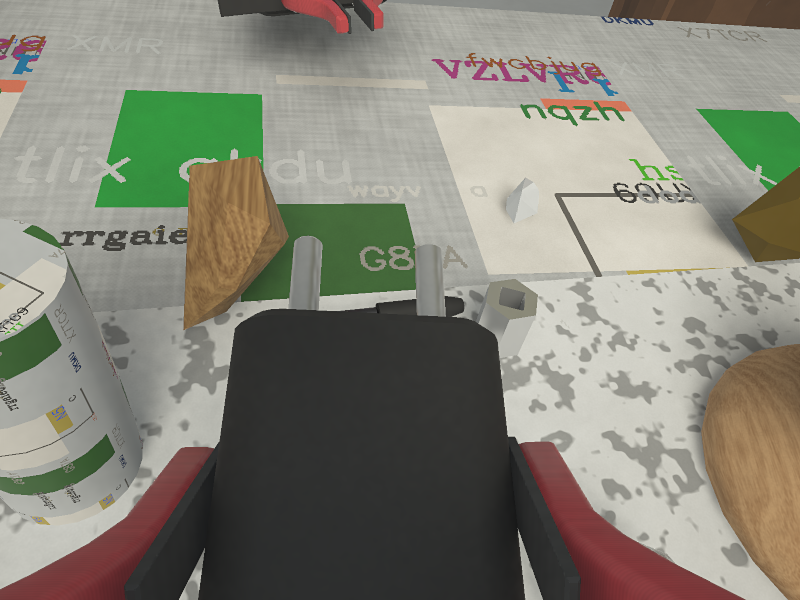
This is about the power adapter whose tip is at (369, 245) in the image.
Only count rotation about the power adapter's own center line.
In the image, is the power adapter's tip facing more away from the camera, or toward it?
away

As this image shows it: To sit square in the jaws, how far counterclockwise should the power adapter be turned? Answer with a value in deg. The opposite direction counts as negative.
8

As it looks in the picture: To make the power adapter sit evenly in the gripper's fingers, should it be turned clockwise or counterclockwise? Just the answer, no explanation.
counterclockwise
